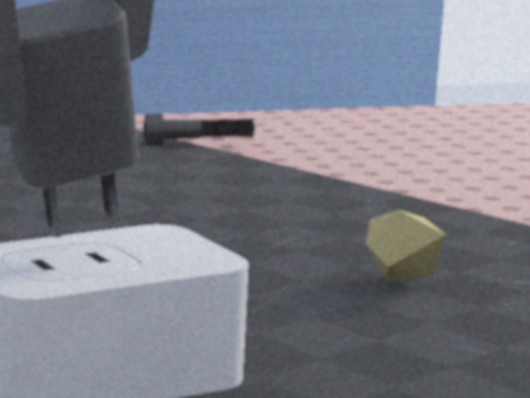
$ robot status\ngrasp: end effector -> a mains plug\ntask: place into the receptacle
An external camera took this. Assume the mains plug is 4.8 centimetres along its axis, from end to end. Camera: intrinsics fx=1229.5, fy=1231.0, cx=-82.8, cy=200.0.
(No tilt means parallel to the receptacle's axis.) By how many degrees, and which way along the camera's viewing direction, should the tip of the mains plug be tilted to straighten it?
15° toward the camera
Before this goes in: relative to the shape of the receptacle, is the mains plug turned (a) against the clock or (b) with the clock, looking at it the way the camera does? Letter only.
b
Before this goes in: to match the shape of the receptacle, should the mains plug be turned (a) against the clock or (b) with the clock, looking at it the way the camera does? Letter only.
a
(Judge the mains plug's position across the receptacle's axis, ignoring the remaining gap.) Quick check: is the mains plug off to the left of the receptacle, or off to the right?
It's off to the right.
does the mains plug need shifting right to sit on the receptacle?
no
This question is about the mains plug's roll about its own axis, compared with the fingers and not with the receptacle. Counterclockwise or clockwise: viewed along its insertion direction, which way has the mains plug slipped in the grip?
It has slipped clockwise in the grip.
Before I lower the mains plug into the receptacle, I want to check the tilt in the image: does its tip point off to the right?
Yes
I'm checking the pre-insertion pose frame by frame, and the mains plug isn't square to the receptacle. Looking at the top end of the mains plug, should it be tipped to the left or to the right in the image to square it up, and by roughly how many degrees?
To the right, about 7°
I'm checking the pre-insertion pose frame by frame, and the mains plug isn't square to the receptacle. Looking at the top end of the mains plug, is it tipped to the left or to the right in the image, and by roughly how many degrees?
To the left, about 7°
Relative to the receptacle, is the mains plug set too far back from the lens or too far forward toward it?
Too far back from the lens, 4.6 mm.
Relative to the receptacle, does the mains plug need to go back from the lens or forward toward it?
Forward toward the lens, 4.6 mm.
